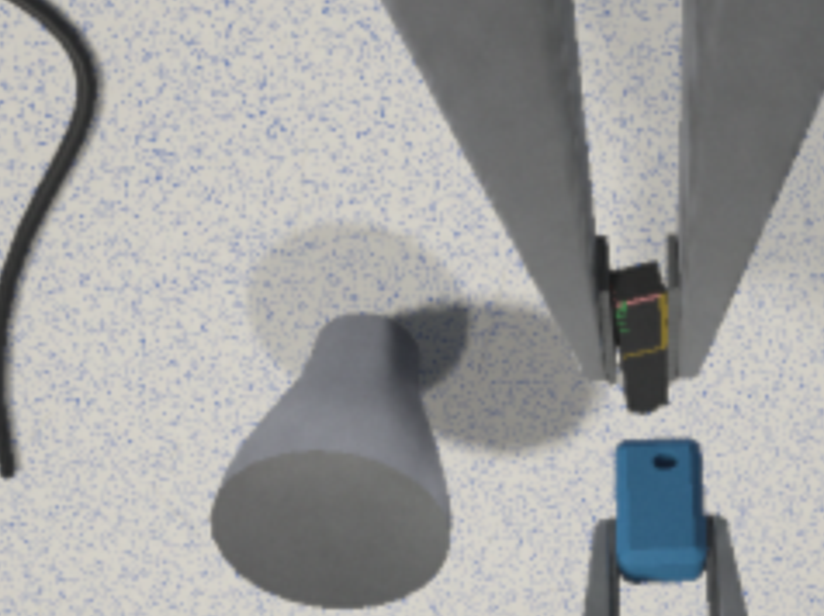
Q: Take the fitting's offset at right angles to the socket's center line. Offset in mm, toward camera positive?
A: 1.1 mm
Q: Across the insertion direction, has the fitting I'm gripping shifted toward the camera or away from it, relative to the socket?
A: It has shifted toward the camera.
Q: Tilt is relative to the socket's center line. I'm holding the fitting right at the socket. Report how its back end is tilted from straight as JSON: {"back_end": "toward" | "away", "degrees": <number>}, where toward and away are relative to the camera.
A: {"back_end": "toward", "degrees": 5}
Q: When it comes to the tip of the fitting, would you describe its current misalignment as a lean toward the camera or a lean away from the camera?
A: Away
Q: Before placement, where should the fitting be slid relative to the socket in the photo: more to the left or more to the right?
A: It should be slid more to the right.
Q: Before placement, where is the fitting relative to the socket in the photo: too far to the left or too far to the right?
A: It's too far to the left.
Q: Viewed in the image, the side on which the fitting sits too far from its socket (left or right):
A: Left
